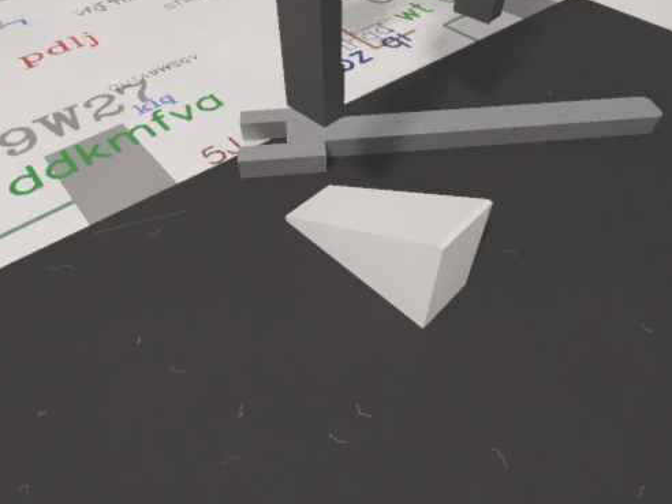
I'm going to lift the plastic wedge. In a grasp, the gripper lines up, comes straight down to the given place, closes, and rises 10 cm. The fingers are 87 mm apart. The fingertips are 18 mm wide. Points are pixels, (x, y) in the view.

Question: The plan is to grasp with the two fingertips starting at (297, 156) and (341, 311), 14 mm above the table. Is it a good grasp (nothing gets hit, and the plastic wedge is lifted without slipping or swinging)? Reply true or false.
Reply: false
